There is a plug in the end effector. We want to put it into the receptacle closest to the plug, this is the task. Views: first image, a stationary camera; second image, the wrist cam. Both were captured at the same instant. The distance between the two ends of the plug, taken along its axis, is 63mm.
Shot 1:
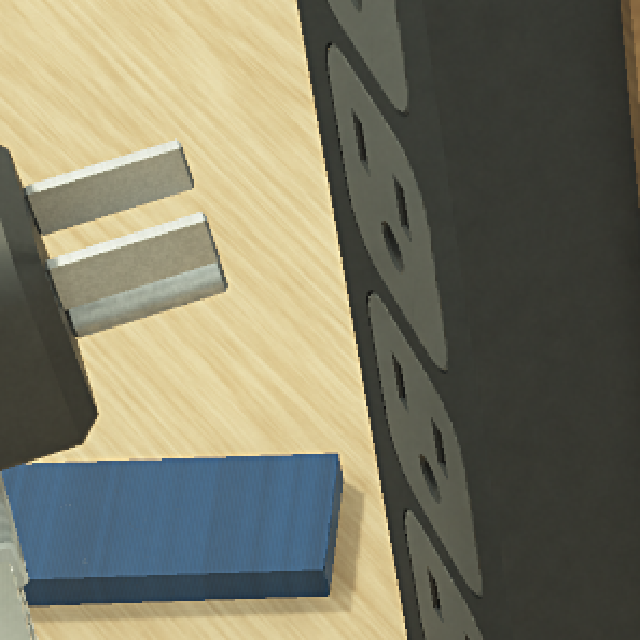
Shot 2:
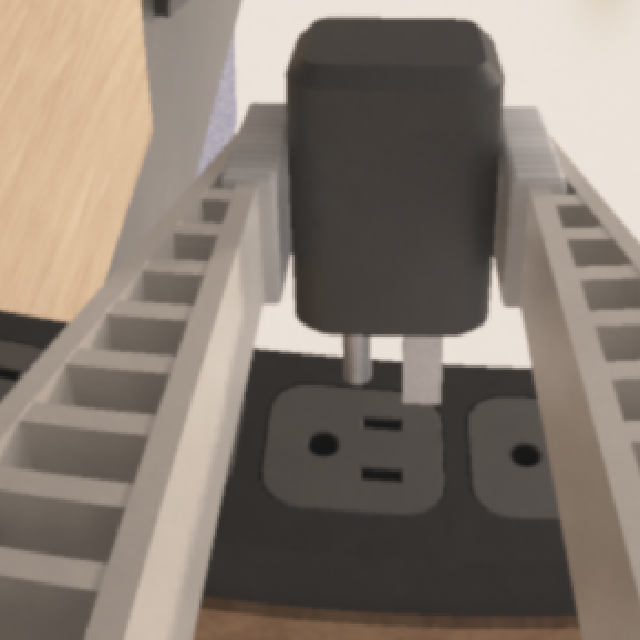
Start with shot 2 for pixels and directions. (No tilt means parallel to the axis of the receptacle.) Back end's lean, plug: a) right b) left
b
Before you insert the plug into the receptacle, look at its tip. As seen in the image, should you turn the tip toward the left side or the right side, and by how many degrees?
The left side, 5.1 degrees
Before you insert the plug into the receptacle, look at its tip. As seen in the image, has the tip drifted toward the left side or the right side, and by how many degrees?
The right side, 5.1 degrees
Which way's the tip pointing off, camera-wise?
Toward the camera.
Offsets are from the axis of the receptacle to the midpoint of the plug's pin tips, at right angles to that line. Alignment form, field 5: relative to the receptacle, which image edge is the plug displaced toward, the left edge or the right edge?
Right edge
